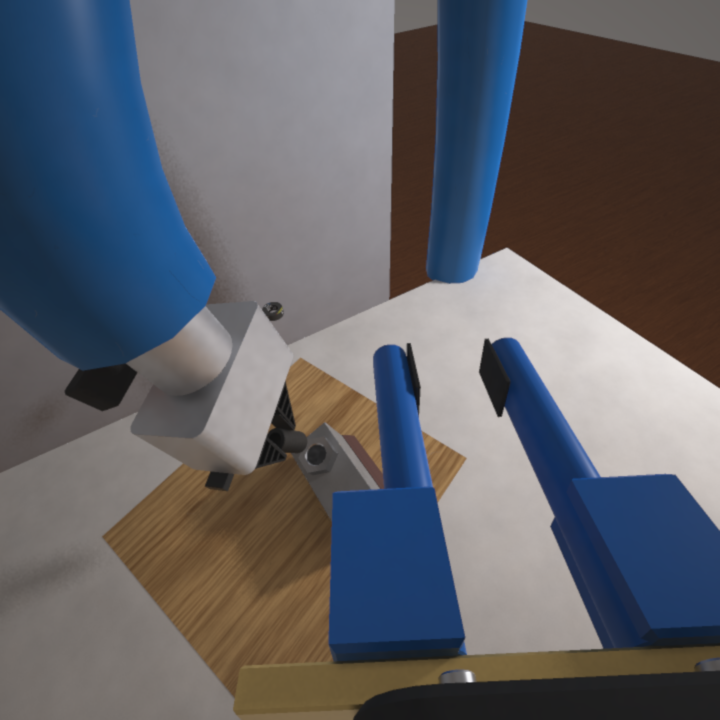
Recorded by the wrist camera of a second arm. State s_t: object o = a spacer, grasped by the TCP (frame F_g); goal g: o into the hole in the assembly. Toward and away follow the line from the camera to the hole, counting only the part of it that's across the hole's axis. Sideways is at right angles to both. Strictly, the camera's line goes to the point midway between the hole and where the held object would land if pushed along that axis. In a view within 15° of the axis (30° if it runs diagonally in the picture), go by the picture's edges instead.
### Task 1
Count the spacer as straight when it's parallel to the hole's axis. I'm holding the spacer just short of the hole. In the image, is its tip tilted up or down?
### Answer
Up
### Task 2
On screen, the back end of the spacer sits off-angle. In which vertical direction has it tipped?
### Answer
Down
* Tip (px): (297, 442)
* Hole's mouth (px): (315, 454)
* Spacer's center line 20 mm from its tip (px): (283, 440)
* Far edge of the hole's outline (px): (308, 449)
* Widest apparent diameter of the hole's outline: 22 px
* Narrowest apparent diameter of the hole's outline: 18 px
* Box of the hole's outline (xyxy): [306, 444, 325, 464]
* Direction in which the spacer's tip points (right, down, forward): [0.40, 0.21, 0.89]
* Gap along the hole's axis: 32 mm
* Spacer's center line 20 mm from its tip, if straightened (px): (285, 434)
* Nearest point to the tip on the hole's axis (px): (298, 443)
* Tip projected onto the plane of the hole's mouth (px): (315, 452)
